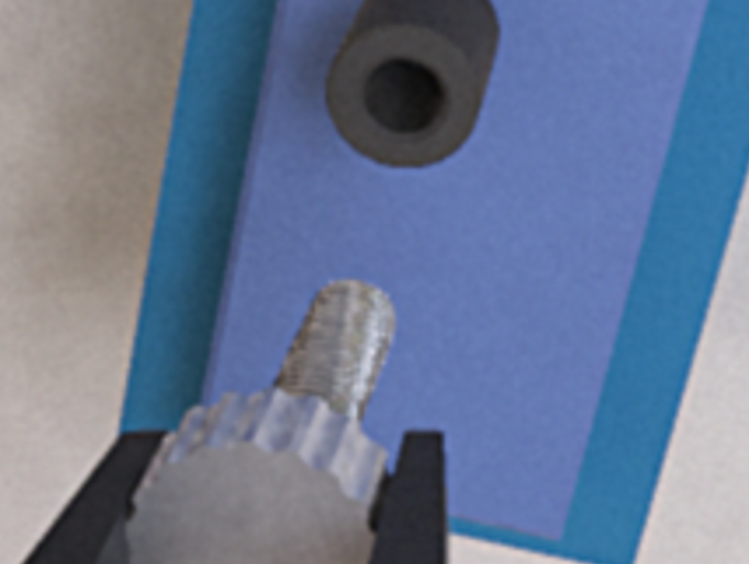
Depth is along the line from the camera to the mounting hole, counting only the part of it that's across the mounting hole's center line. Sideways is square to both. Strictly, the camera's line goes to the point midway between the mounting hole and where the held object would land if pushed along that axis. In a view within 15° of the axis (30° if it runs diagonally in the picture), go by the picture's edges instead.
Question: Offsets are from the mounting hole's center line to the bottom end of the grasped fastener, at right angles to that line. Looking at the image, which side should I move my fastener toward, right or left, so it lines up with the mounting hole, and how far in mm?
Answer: Left, 2.1 mm
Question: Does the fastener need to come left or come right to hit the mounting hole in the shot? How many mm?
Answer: Left, 2.1 mm
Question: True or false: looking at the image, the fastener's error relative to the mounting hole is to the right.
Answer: True
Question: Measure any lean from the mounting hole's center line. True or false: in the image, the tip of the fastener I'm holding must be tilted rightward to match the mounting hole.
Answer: False
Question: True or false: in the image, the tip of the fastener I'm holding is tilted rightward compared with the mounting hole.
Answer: True
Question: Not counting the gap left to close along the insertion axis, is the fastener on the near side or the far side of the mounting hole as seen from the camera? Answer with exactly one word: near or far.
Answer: far
